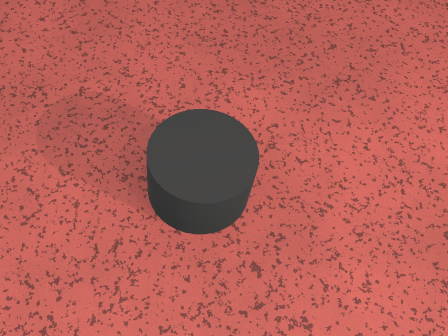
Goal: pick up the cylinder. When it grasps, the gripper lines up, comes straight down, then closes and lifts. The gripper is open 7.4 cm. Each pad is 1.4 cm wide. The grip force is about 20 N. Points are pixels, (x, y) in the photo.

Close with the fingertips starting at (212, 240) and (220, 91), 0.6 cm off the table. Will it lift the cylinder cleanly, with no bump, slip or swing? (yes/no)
yes
